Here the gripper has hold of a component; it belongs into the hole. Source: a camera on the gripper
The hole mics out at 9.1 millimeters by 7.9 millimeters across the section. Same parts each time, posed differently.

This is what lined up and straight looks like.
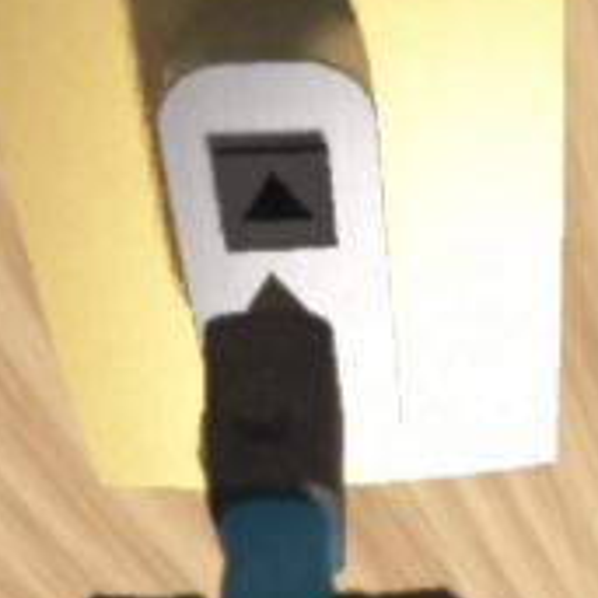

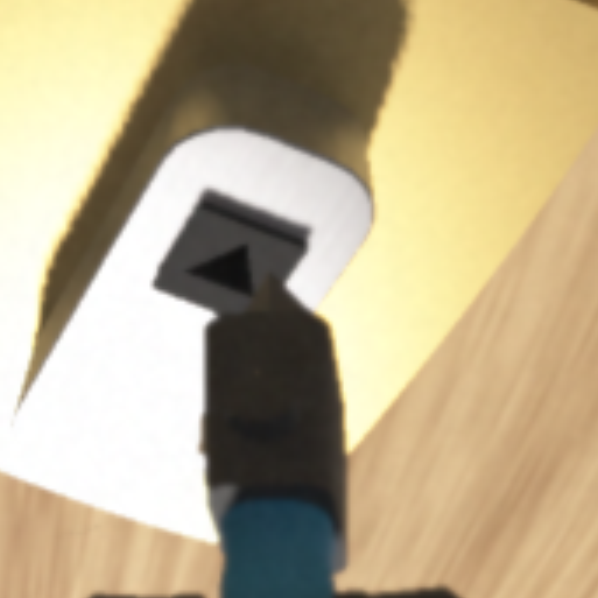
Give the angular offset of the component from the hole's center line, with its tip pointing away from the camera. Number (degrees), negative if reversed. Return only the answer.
0.0
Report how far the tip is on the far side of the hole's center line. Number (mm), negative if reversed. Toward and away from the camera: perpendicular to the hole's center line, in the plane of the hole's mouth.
-7.1
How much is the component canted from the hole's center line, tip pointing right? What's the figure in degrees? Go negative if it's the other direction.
0.0
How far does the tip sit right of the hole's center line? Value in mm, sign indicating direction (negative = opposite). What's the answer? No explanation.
5.2
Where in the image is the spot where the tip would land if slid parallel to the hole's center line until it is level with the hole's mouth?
[275, 229]

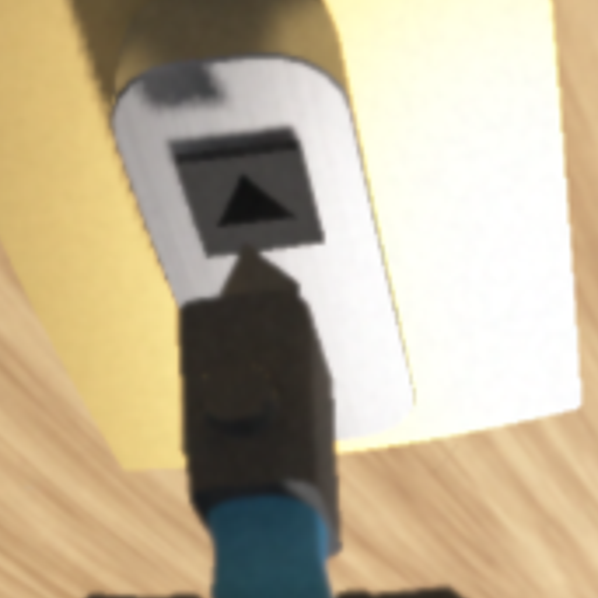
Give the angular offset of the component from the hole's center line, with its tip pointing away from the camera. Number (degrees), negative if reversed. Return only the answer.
-0.1
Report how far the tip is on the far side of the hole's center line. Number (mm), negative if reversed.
-0.1
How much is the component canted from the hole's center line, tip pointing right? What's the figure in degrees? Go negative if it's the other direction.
0.3
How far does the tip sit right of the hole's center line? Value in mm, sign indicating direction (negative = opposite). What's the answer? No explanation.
0.0
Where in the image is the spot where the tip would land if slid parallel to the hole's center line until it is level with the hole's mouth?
[251, 206]

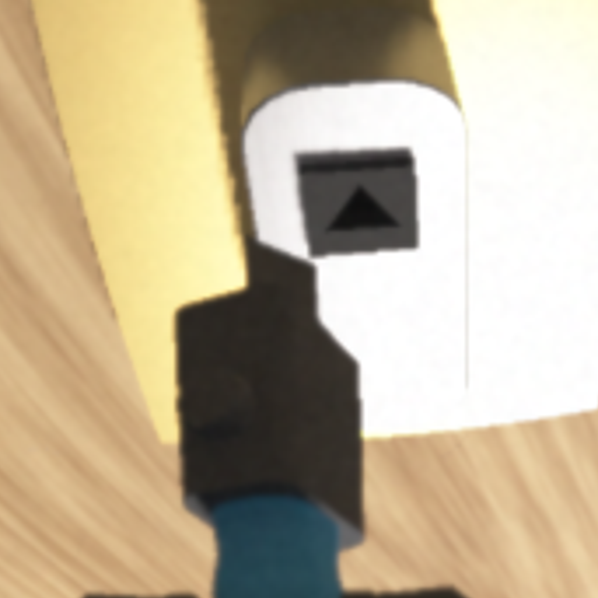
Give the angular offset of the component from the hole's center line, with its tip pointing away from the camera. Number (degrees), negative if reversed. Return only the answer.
-0.2
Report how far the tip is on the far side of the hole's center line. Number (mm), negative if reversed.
-9.4
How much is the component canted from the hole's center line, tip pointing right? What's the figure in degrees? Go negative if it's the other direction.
-0.1
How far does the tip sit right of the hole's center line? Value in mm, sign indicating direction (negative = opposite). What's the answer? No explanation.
-10.2
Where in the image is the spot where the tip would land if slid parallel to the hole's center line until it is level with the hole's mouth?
[268, 161]

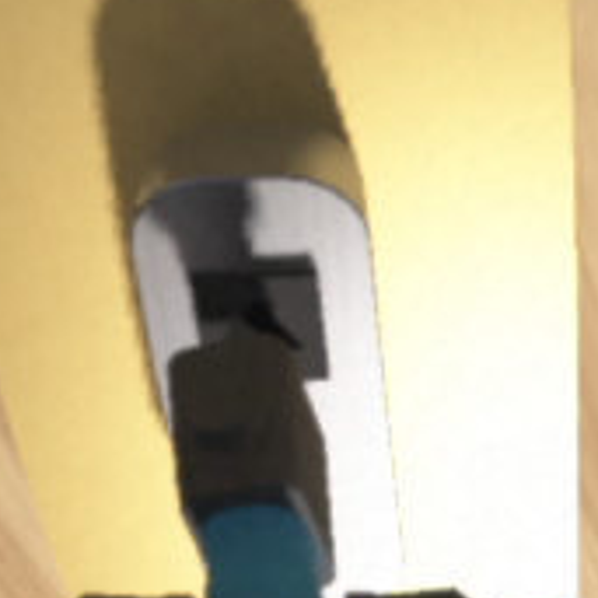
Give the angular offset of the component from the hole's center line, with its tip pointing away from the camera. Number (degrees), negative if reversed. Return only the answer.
0.8
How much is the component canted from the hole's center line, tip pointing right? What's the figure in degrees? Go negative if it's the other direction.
-4.3
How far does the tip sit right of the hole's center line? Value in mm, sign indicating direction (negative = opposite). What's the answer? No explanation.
-1.7
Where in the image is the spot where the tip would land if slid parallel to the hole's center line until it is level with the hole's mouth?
[244, 331]

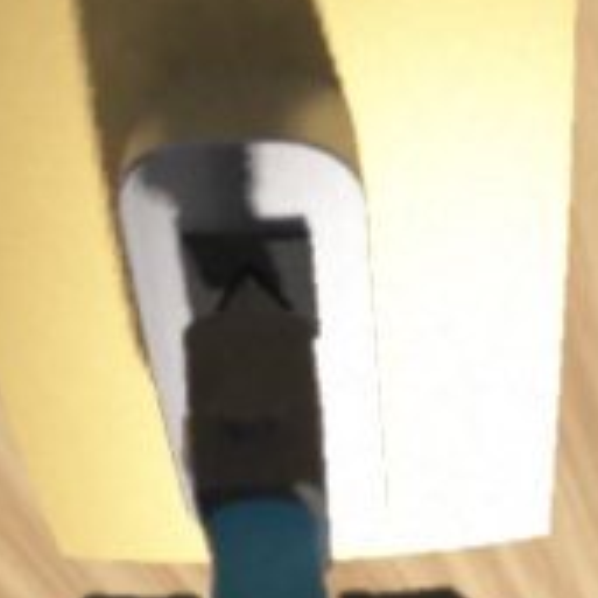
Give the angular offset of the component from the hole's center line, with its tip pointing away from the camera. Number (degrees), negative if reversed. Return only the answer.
0.4
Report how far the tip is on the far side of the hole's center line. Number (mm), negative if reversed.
-0.1
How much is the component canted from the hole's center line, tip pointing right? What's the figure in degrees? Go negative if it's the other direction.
-1.3
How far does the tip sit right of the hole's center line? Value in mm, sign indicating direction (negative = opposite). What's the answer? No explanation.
0.0
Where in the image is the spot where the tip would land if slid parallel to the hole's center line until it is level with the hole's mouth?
[252, 293]
